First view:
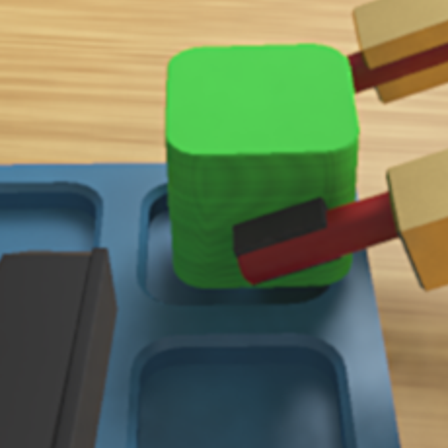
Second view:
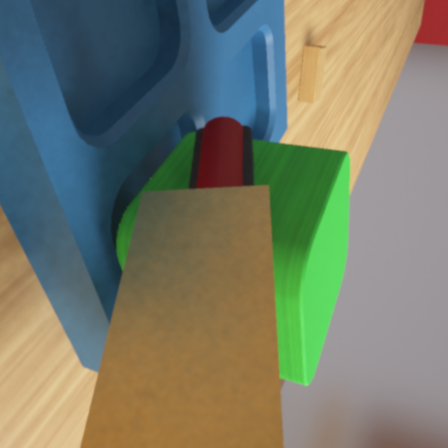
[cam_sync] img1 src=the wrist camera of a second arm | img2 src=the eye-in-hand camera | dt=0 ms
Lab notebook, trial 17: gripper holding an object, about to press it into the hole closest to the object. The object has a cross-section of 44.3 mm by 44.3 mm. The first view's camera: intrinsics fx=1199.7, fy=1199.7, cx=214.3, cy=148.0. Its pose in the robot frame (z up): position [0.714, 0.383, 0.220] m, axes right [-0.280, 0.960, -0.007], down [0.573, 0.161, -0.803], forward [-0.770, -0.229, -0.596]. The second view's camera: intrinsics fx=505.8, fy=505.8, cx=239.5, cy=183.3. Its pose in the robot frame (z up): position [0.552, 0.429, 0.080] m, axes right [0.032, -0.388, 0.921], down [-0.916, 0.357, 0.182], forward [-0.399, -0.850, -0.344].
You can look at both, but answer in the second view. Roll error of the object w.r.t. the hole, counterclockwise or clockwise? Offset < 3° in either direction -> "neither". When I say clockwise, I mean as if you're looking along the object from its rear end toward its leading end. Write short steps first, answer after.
Across its leading end, its midline runs from [132, 298] to [207, 184]
Matched to the hole, that would run from [132, 298] to [207, 184]
So it's rolled about 0°
So: neither
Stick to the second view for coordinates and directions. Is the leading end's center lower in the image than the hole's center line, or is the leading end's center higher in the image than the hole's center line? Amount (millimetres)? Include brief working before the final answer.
Leading end at [174, 234], hole at [174, 215]
Gap along the axis ≈ 3.8 mm
Pushed straight in, it lands at [162, 231]
Its miss has a component of 18.4 px down in the image
Scale that way ≈ 3.71 px/mm
Offset = 18.4 / 3.71 = 5.0 mm
So: 5.0 mm lower
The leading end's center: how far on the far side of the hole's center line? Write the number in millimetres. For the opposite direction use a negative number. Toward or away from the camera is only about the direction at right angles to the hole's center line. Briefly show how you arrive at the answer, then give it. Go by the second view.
The second view: leading end at [174, 234], hole at [174, 215]
The first view: leading end at [260, 227], hole at [233, 238]
Let g be the gap along the axis, d the offset away from the second view's camera, and s the offset downward in the second view
s ≈ 5.0 mm
In the second view it looks 1.3 mm out along the axis: 0.89 g + 0.45 d - 0.01 s = 1.3
In the first view it looks 6.8 mm across the axis (right is positive): -0.68 d + 0.73 s = 6.8
Solving: g = 3.9 mm, d = -4.6 mm
So: -4.6
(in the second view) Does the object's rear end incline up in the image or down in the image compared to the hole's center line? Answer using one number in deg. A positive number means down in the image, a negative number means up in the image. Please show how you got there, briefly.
Leading end at [174, 234]
30 mm back along its center line: [283, 257]
If it were straight, that would be at [282, 261]
The difference has a component of 4.2 px up in the image
At about 4.15 px/mm, that's 4.2 / 4.15 = 1.0 mm
Its rear end leans asin(1.0 / 30) = 2° that way, so its leading end points down in the image
So: -2
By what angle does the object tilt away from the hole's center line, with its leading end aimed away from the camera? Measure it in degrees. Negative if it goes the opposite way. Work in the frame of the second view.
0
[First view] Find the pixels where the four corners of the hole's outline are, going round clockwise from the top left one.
[149, 184], [314, 182], [329, 298], [142, 300]
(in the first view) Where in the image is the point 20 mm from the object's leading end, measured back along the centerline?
[260, 166]
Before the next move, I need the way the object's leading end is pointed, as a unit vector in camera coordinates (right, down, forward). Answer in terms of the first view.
[0.03, 0.79, 0.62]
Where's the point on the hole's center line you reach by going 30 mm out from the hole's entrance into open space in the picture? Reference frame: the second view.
[277, 239]
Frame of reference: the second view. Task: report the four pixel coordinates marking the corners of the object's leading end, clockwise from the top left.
[196, 121], [217, 237], [152, 351], [107, 231]
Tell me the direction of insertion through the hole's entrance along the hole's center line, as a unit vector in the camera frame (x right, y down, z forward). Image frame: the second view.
[-0.92, -0.18, 0.34]
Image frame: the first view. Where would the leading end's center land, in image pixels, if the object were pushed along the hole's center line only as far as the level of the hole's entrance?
[260, 238]
